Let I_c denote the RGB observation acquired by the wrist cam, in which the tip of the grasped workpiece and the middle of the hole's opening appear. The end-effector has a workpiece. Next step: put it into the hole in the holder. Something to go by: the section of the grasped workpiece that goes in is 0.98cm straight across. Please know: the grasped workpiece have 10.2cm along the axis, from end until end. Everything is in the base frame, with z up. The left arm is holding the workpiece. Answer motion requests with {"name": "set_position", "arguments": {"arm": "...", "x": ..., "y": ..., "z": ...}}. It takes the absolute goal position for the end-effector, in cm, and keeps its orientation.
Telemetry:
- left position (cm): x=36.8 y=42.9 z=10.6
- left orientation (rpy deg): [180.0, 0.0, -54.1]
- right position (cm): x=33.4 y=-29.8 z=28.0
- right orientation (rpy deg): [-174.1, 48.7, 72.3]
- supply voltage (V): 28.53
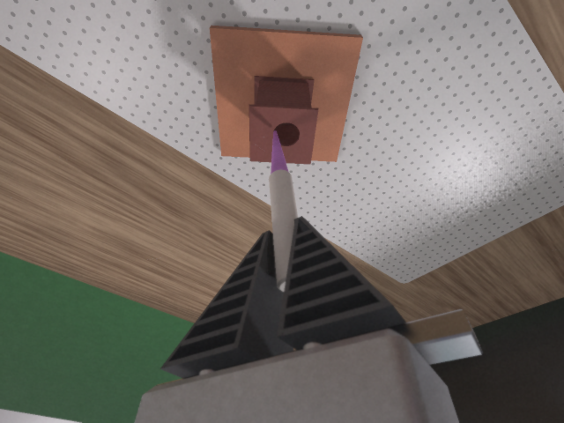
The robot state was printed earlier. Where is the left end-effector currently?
x=36.8 y=42.9 z=10.6
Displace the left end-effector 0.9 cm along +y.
{"name": "set_position", "arguments": {"arm": "left", "x": 36.8, "y": 43.8, "z": 10.6}}
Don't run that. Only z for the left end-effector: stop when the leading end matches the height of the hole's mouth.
{"name": "set_position", "arguments": {"arm": "left", "x": 36.8, "y": 42.9, "z": 10.4}}
